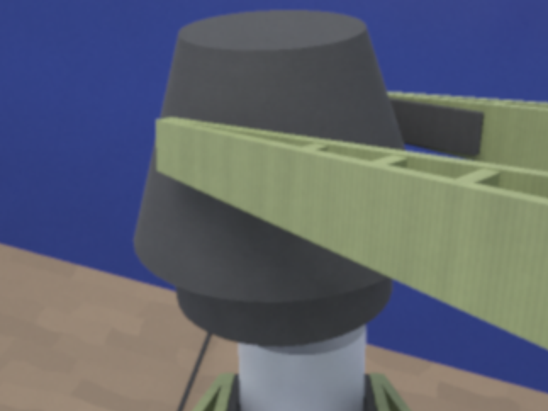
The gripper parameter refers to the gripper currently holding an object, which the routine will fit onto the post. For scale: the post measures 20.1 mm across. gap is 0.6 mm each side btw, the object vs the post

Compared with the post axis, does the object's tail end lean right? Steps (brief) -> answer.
Leading end at x=284, y=285
30 mm back along its center line: x=275, y=88
If it were straight, that would be at x=282, y=84
The difference has a component of 7.3 px left
At about 7.53 px/mm, that's 7.3 / 7.53 = 1.0 mm
Its tail end leans asin(1.0 / 30) = 2° that way, so its leading end points right
Final answer: No
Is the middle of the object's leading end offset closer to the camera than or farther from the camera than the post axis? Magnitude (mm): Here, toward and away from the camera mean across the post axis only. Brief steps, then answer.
Leading end at x=284, y=285, post at x=301, y=321
Gap along the axis ≈ 8.0 mm
Pushed straight on, it lands at x=285, y=332
Its miss has a component of 11.2 px closer to the camera
Scale that way ≈ 3.17 px/mm
Offset = 11.2 / 3.17 = 3.5 mm
Final answer: Closer, 3.5 mm
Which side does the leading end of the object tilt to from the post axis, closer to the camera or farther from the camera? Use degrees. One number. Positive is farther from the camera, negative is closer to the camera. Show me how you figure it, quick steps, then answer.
Leading end at x=284, y=285
30 mm back along its center line: x=275, y=88
If it were straight, that would be at x=282, y=84
The difference has a component of 3.5 px closer to the camera
At about 1.52 px/mm, that's 3.5 / 1.52 = 2.3 mm
Its tail end leans asin(2.3 / 30) = 4° that way, so its leading end points farther from the camera
Final answer: 4
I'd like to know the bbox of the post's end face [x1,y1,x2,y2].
[237, 293, 365, 354]
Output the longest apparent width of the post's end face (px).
128 px
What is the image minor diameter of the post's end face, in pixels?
62 px
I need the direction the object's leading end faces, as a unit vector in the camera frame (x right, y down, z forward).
[0.03, 0.90, 0.44]
